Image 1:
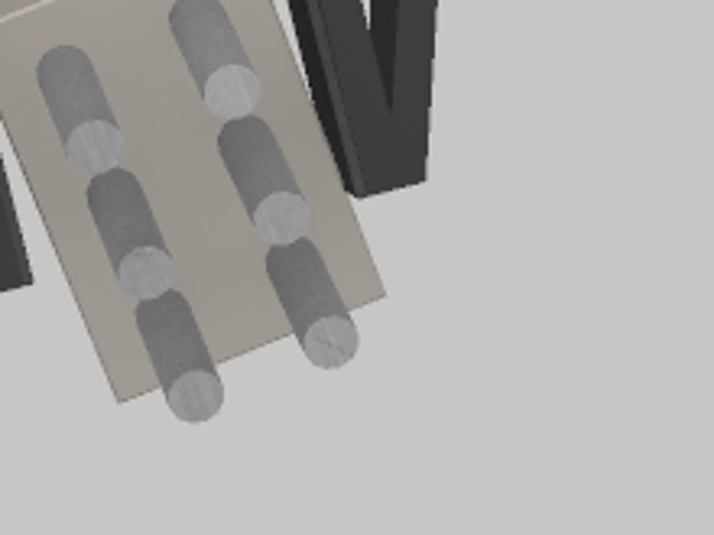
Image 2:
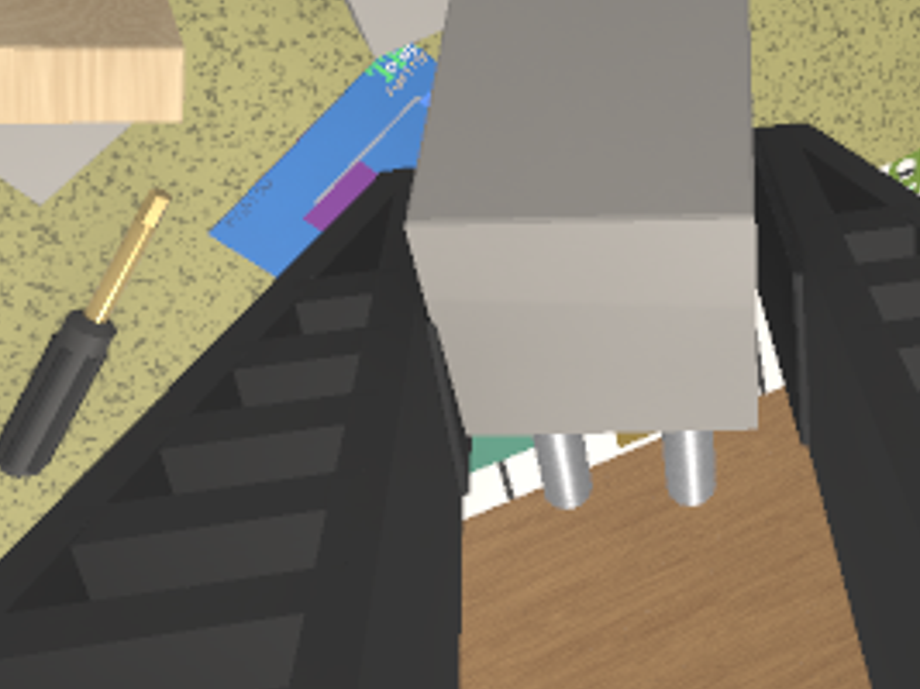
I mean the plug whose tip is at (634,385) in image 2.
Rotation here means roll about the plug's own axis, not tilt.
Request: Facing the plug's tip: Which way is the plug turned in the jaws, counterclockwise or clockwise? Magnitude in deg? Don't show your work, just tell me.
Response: 8 deg counterclockwise
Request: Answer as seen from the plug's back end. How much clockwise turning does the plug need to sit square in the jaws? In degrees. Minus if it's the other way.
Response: -8
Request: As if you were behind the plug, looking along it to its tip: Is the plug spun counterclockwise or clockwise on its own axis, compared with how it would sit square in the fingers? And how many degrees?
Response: 8 deg clockwise
